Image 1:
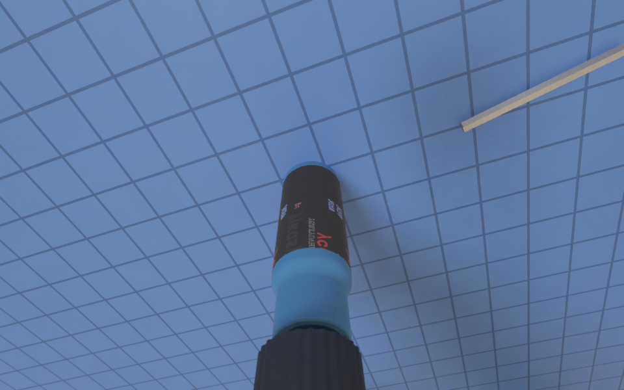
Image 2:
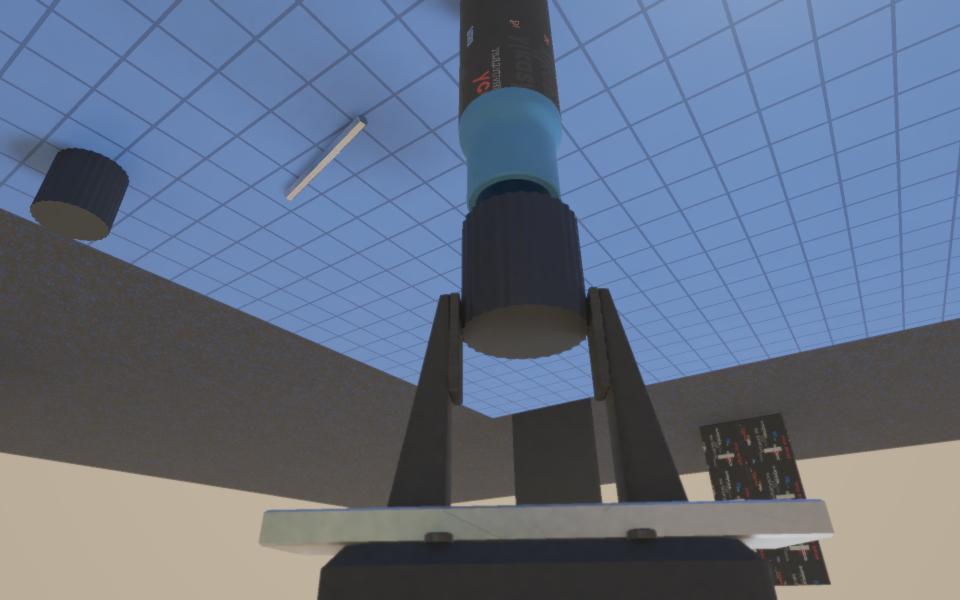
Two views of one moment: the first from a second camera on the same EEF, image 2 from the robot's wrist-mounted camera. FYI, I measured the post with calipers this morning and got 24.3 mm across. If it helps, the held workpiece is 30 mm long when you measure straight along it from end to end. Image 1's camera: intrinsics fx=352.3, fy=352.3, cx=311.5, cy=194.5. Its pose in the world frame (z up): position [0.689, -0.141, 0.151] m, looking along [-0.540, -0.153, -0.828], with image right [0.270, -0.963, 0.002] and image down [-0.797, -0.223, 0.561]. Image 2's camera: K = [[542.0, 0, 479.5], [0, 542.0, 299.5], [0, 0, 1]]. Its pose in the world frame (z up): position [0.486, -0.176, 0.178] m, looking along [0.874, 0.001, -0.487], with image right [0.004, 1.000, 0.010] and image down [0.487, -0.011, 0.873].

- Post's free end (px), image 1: (311, 345)
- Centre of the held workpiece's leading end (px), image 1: (309, 359)
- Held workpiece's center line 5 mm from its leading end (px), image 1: (309, 377)
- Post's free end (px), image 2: (513, 205)
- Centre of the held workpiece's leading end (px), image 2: (519, 228)
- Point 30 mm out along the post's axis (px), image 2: (519, 307)
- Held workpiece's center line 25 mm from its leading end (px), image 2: (523, 315)
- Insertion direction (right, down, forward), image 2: [-0.01, -0.87, 0.49]
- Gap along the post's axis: 6 mm
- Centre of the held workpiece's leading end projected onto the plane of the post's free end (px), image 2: (518, 210)
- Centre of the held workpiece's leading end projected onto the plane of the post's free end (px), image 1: (309, 340)
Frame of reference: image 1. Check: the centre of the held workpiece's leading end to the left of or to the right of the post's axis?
Left
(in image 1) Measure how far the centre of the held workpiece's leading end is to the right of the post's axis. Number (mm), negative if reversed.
-1
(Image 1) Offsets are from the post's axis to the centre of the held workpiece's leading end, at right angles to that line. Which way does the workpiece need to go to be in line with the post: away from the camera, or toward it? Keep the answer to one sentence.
It needs to go away from the camera.
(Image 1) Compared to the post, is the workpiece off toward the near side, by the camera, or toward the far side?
Toward the near side, 2 mm.
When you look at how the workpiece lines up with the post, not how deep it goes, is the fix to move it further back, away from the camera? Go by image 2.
No
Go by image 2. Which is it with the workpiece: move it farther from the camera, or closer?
Move it closer to the camera, 2 mm.
